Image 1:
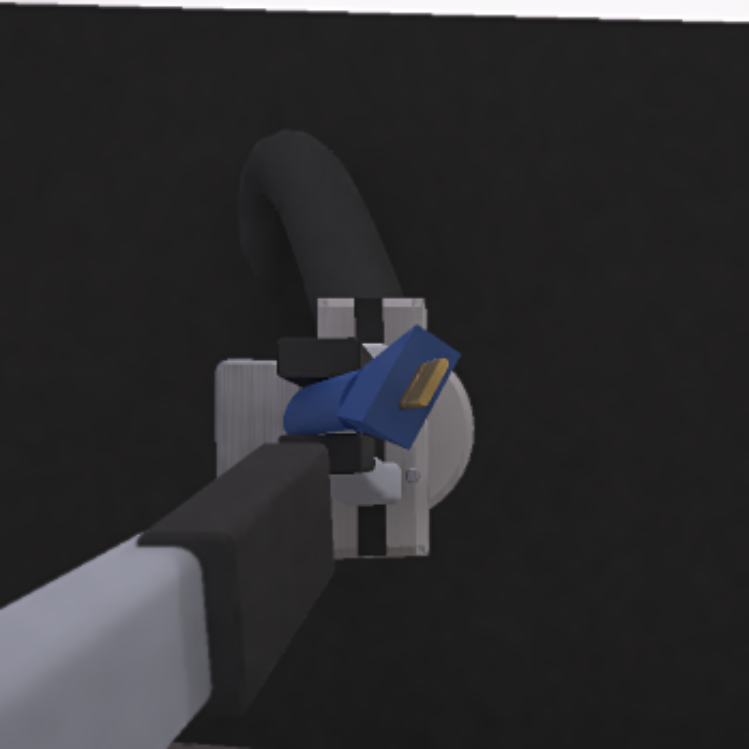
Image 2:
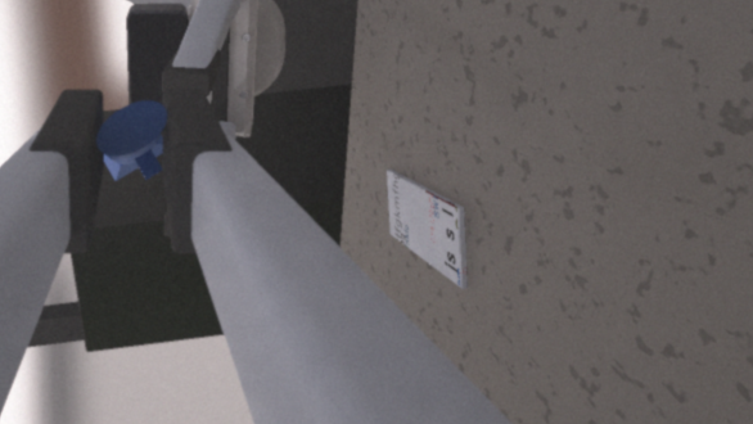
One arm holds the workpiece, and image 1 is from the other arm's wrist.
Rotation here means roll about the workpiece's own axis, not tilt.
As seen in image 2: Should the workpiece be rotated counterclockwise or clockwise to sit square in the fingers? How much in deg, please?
Clockwise, 31°

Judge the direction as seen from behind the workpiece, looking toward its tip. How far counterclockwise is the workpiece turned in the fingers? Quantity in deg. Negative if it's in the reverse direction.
31
